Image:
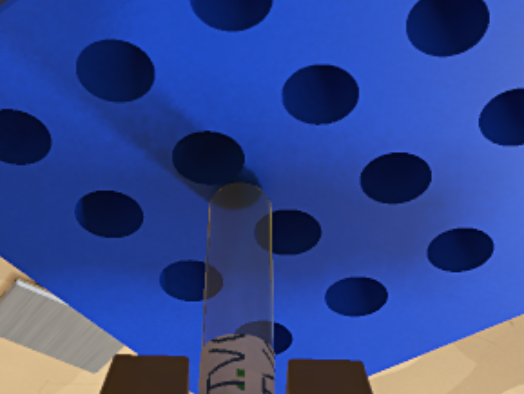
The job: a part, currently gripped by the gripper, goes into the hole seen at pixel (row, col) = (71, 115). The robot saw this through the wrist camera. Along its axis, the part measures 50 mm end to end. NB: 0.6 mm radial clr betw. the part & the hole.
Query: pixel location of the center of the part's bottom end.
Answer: (240, 202)
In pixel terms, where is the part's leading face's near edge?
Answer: (243, 182)
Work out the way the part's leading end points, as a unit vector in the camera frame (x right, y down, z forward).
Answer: [0.00, -0.66, 0.75]
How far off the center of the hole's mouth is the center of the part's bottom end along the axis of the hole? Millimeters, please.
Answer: 1.2 mm
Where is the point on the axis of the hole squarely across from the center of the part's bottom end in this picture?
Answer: (114, 78)
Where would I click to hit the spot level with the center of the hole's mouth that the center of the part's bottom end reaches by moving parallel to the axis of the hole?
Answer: (240, 196)
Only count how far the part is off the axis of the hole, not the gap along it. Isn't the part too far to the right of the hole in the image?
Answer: Yes
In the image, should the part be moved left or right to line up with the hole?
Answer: Left
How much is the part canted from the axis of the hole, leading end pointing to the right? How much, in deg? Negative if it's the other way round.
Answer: 0
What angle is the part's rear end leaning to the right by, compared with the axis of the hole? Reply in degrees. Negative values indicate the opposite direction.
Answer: 0
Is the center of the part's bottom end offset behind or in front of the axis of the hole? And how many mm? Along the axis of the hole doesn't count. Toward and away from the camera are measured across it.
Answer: behind, 18.6 mm
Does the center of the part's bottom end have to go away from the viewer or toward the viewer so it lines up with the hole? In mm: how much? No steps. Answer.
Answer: toward, 18.6 mm
